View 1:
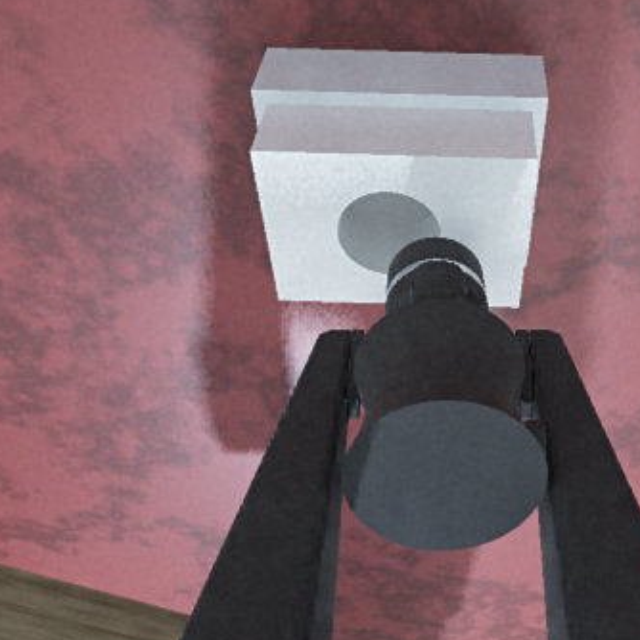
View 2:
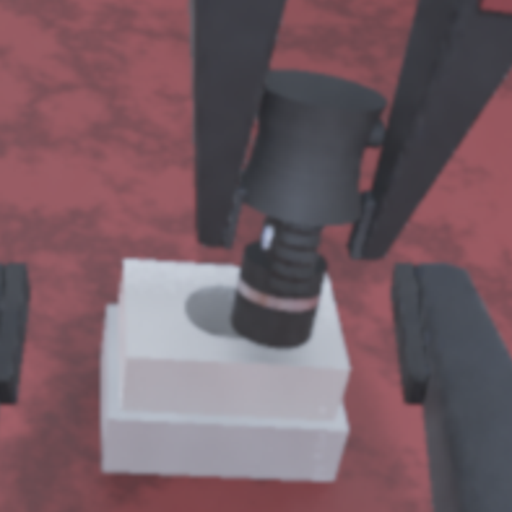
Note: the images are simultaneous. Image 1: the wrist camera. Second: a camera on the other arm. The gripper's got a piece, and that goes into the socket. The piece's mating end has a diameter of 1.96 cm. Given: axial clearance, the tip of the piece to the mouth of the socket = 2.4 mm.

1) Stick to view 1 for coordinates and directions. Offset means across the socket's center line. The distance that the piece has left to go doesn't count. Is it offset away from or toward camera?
Away
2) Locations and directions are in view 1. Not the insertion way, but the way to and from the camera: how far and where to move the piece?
8 mm closer to the camera
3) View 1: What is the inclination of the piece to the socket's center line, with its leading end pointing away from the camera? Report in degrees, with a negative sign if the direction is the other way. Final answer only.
13
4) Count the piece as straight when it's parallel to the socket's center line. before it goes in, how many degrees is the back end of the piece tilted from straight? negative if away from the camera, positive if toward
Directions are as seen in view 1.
+13°
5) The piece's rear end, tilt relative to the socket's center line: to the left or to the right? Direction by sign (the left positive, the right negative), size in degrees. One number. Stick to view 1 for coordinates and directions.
-2
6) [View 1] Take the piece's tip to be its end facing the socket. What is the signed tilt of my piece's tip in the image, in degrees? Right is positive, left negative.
-2°
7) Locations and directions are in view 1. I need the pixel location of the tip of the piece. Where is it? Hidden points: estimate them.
(435, 278)
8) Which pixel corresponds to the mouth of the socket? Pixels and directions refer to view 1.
(389, 235)
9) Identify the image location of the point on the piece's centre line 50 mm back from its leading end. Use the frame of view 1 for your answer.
(442, 442)
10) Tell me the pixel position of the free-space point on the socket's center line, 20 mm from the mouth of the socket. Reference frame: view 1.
(380, 305)
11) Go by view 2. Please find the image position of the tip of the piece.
(270, 330)
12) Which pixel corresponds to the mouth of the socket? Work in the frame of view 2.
(226, 311)
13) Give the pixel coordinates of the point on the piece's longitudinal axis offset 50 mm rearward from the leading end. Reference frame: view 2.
(313, 125)
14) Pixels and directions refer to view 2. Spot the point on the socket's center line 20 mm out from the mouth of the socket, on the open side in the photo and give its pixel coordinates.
(239, 243)
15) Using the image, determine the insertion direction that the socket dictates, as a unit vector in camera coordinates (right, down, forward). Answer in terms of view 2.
[-0.14, 0.78, 0.61]
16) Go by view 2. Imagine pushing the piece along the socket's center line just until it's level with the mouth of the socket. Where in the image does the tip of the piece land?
(268, 337)
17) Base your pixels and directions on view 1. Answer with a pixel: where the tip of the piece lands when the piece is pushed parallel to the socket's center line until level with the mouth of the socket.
(435, 270)
